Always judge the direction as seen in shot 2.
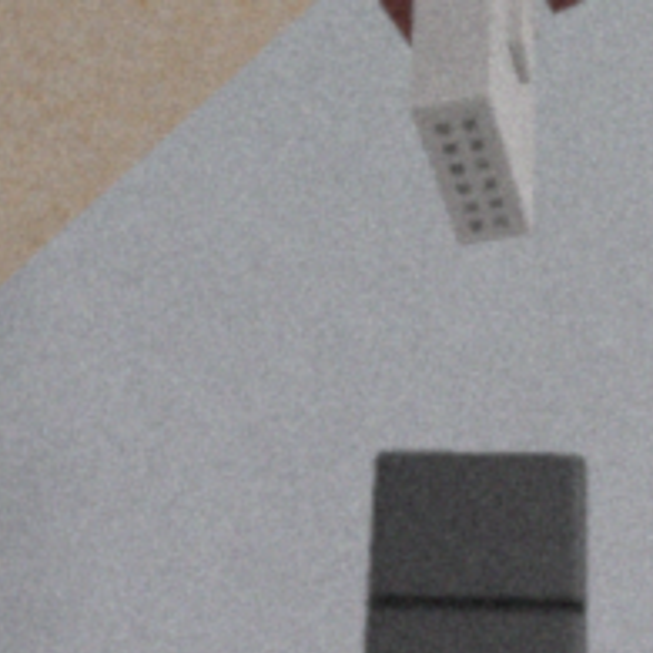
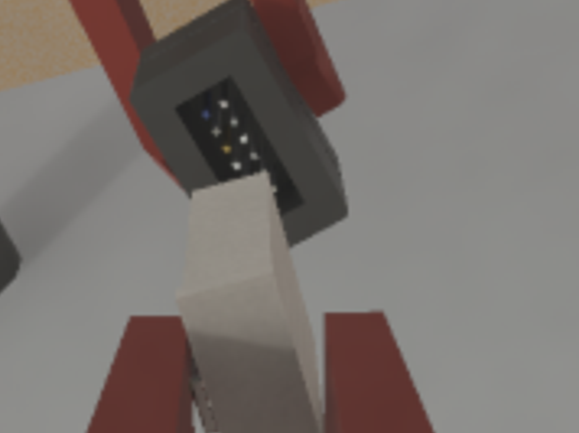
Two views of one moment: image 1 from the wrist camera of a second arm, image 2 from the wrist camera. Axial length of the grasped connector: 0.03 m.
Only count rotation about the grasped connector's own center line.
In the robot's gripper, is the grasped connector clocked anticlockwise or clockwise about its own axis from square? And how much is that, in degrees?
15 degrees anticlockwise
